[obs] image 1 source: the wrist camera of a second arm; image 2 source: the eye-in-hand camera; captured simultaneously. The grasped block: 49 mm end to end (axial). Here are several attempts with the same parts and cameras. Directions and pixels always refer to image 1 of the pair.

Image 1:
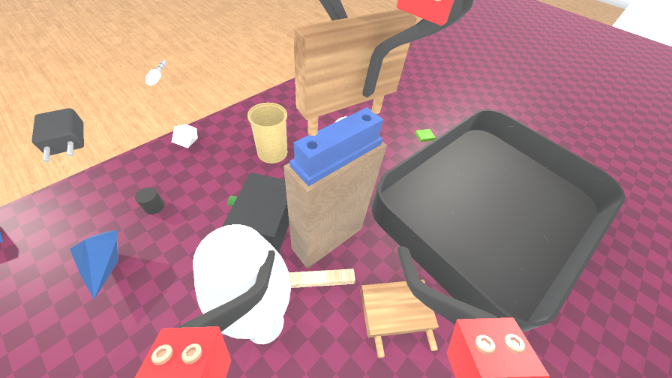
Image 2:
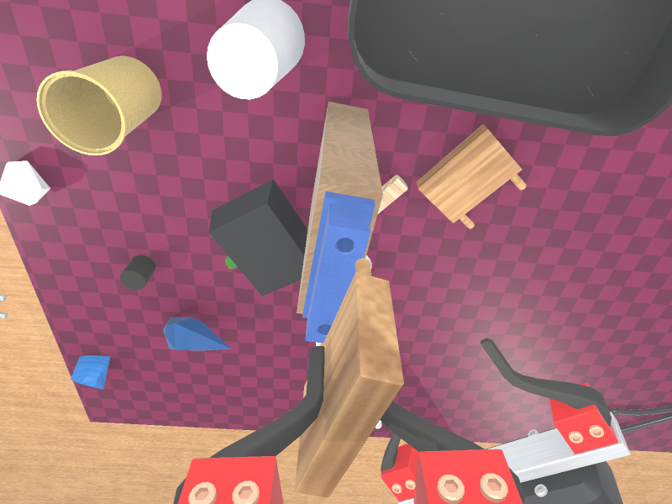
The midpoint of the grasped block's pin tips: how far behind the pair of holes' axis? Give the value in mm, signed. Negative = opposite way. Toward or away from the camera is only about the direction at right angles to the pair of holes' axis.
-2.1

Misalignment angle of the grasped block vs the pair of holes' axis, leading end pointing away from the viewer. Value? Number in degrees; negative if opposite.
0

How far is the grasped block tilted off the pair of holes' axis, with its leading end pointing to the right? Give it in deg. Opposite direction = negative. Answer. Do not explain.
0

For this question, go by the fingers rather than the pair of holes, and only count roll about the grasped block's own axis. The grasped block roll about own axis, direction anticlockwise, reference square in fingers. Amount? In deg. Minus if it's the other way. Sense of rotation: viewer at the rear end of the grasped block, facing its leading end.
-20
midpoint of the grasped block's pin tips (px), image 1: [345, 122]
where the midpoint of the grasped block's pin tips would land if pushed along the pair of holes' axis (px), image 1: [344, 133]
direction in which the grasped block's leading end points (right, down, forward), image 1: [-0.08, 0.62, 0.78]

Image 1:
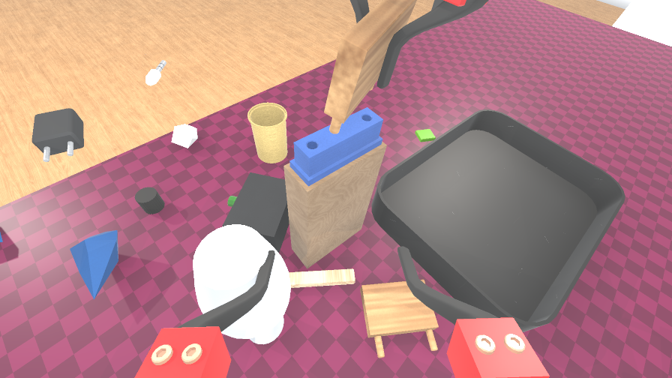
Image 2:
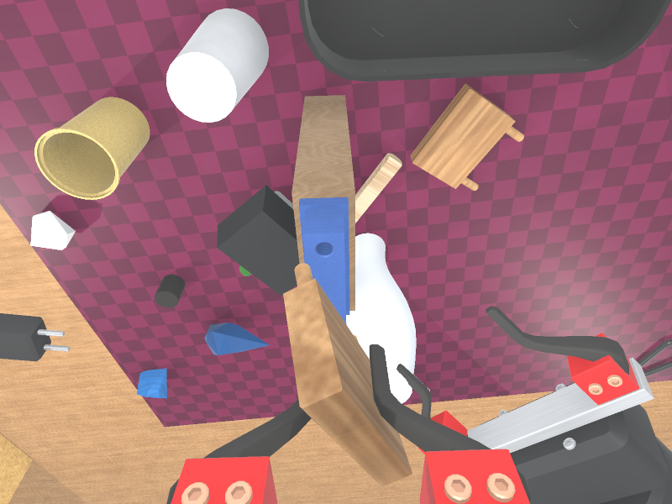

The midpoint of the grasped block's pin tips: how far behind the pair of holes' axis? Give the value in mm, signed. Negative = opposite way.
3.5

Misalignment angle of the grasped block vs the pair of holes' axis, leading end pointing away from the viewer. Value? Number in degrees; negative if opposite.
7

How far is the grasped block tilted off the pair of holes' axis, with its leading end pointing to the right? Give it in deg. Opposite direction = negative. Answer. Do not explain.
-8

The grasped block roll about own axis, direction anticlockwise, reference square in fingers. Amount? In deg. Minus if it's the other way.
22
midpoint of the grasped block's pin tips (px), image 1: [352, 107]
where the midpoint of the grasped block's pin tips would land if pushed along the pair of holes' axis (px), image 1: [349, 127]
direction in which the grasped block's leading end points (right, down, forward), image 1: [-0.20, 0.49, 0.85]

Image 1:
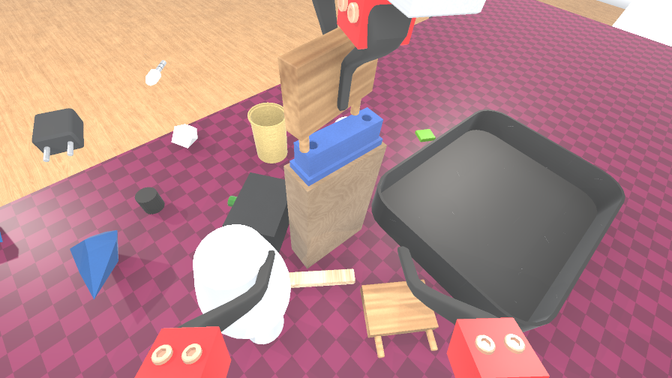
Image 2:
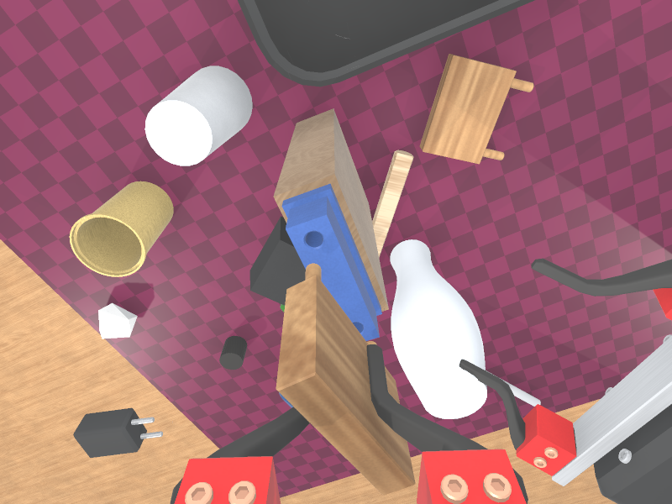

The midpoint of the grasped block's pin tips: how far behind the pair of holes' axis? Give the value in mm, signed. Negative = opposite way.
-4.9

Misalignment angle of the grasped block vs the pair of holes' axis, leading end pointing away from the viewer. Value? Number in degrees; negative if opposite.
2

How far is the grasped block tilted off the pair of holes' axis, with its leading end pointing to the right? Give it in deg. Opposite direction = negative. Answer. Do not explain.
1

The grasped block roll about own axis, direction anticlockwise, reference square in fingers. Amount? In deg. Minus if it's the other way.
28
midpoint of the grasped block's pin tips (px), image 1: [331, 130]
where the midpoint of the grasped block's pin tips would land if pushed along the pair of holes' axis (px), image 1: [330, 135]
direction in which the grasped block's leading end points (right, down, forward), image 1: [-0.06, 0.59, 0.81]

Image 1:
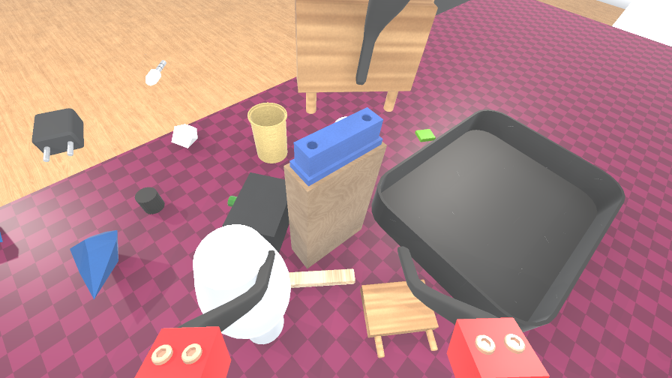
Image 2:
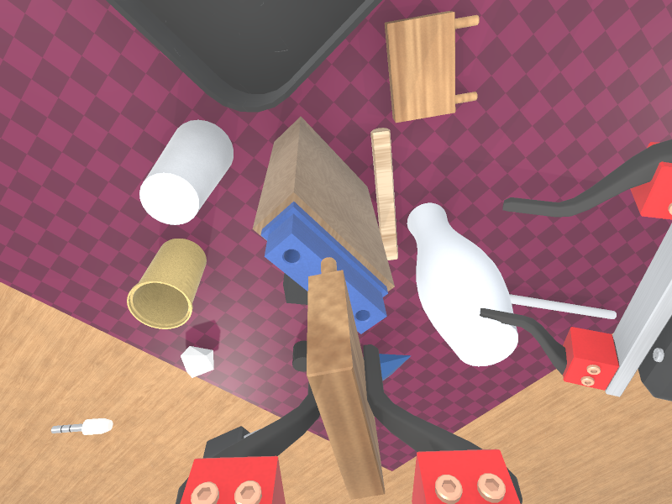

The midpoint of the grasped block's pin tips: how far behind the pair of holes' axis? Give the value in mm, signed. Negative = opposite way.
-3.0

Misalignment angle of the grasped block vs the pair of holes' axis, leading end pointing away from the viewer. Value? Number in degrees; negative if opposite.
0

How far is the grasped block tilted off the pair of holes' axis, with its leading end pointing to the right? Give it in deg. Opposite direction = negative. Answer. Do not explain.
0

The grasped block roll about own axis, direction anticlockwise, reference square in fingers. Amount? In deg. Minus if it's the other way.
9
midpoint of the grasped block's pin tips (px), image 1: [350, 110]
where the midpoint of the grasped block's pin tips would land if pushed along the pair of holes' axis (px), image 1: [346, 134]
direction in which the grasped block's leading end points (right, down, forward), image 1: [-0.08, 0.62, 0.78]

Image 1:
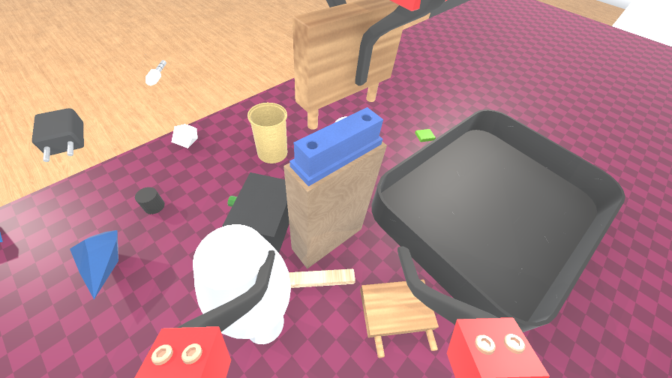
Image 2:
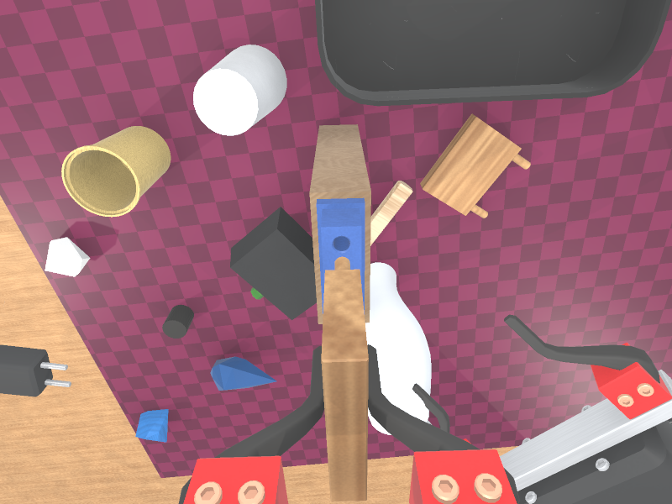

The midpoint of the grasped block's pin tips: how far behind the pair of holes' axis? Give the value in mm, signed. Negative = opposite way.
0.0

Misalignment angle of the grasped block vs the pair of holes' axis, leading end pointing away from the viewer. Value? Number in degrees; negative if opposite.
0

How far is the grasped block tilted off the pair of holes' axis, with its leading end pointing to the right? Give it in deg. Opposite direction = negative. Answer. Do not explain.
0

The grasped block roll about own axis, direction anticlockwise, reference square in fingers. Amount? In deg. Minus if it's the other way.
0
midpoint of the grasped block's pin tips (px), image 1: [343, 112]
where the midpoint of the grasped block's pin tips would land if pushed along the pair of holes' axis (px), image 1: [341, 130]
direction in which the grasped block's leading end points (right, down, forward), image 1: [-0.08, 0.62, 0.78]

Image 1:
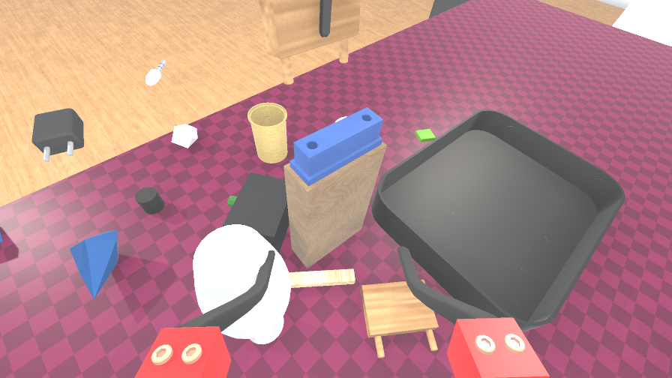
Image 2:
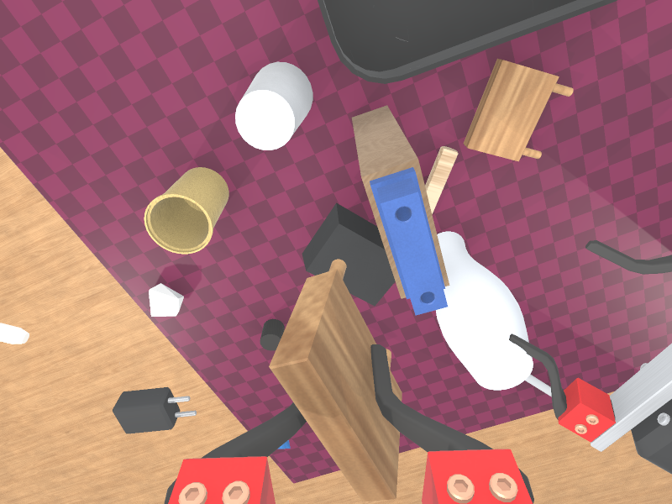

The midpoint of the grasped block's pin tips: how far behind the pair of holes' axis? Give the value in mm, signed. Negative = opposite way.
17.3

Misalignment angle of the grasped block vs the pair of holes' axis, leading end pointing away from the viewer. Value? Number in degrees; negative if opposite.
-9

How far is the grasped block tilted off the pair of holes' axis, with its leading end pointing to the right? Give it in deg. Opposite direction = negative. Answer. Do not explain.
5

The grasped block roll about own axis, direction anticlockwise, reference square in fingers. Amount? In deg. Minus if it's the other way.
24
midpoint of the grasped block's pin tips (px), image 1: [318, 71]
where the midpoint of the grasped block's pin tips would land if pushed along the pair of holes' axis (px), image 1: [316, 108]
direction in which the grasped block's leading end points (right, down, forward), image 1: [0.00, 0.74, 0.67]
